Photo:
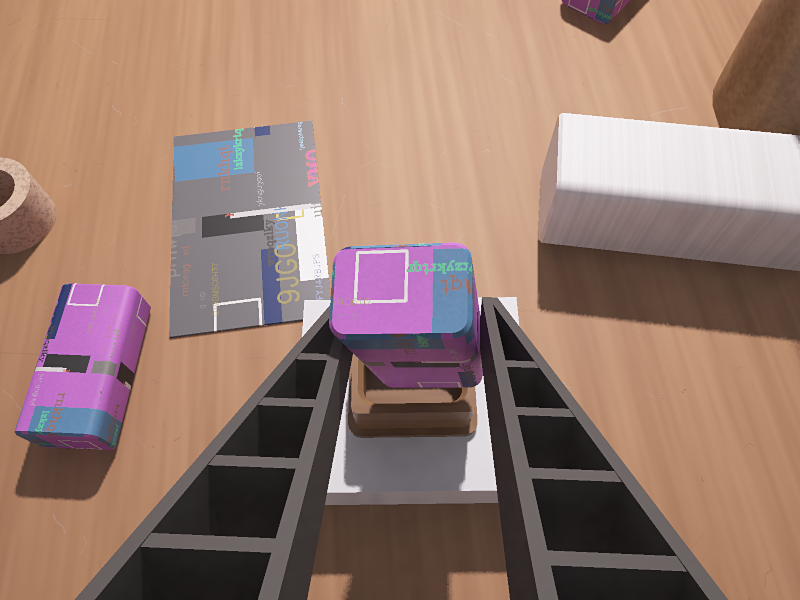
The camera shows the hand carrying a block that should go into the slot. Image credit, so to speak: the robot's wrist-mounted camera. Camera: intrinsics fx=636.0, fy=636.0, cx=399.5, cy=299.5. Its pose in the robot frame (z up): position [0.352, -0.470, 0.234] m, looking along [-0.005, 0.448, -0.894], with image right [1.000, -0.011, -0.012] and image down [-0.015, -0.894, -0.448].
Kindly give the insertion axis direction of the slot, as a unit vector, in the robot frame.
[0.00, 0.00, -1.00]

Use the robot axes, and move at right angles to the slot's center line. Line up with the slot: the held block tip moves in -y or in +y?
+y

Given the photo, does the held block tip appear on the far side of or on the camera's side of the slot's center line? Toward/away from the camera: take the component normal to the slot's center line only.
Camera's side

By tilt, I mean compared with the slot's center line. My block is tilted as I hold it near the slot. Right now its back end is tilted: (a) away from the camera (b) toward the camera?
b

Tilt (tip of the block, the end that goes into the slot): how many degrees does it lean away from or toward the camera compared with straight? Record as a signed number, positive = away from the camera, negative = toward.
9.3°

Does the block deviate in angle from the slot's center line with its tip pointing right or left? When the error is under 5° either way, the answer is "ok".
Right

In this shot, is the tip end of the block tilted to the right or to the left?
It's tilted to the right.

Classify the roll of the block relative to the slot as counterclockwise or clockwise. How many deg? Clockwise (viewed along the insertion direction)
Clockwise, 3.1°

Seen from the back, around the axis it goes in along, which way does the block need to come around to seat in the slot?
Counterclockwise

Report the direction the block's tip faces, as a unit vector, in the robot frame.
[0.15, 0.15, -0.98]

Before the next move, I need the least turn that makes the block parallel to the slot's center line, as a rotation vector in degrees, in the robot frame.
[-9, 9, 0]
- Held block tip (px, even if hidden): (431, 353)
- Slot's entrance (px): (412, 367)
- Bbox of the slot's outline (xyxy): [362, 335, 463, 402]
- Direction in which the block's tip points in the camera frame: [0.16, 0.30, 0.94]
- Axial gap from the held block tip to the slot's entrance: 12.9 mm
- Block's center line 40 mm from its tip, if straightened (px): (438, 272)
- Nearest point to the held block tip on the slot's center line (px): (412, 349)
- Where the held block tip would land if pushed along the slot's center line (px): (430, 371)
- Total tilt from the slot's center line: 12.2°
